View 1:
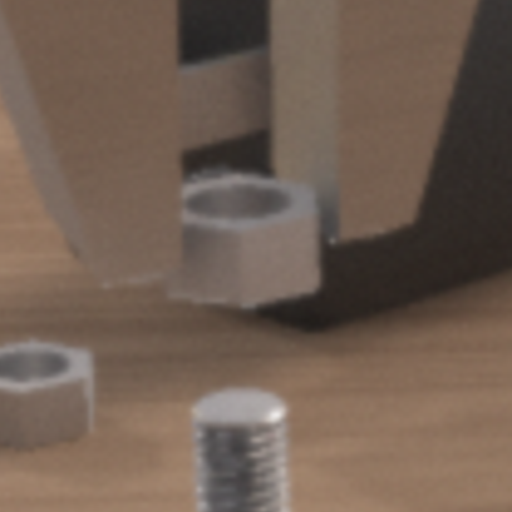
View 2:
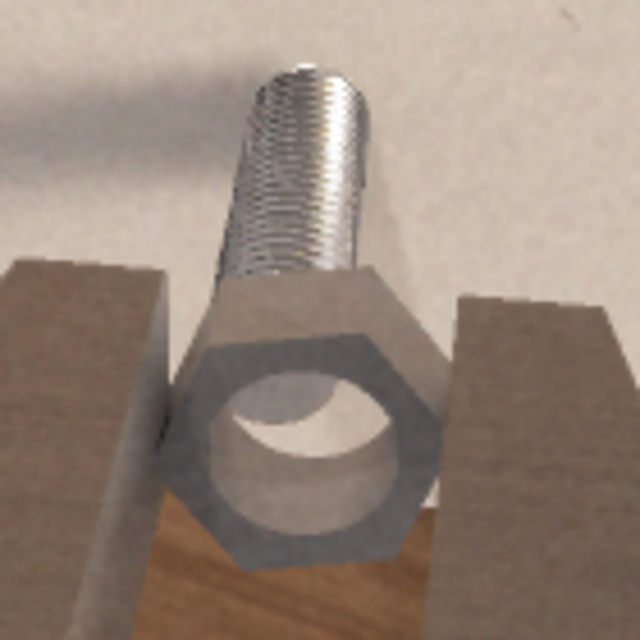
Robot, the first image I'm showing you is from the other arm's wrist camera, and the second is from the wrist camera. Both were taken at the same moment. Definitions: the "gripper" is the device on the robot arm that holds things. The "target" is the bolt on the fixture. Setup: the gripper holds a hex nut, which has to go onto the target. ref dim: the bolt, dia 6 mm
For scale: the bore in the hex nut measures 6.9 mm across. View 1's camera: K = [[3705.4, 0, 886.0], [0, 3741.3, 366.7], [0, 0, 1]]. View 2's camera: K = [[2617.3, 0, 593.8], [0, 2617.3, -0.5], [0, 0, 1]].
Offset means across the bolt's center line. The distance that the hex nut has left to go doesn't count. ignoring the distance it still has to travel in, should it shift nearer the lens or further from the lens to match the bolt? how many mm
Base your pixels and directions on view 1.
nearer the lens, 4 mm
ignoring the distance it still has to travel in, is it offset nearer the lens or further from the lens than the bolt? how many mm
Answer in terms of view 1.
further from the lens, 4 mm
